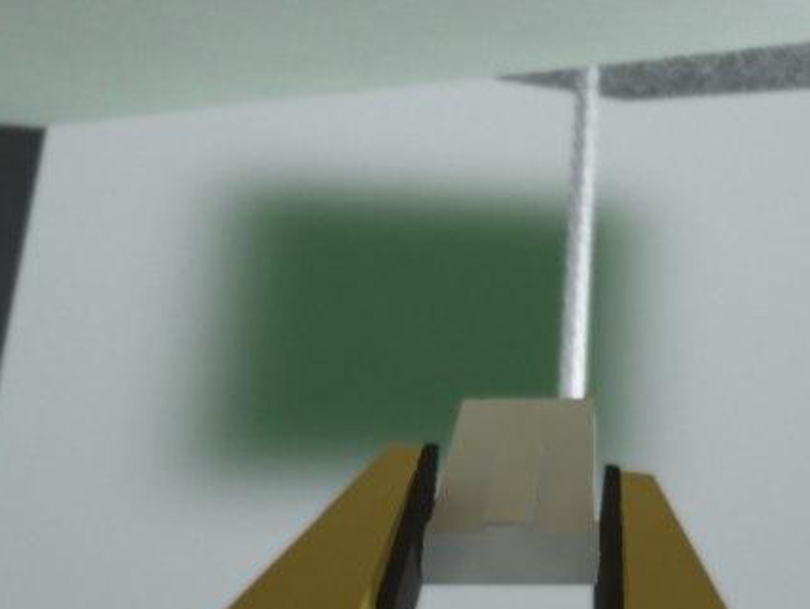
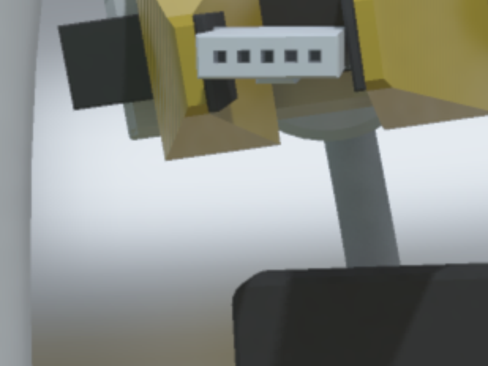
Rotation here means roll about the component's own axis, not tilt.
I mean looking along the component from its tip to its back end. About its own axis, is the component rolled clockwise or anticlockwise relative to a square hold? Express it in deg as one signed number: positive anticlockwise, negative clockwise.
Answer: -7.7

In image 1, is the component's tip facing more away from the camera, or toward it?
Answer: Away

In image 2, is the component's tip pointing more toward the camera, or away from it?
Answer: Toward
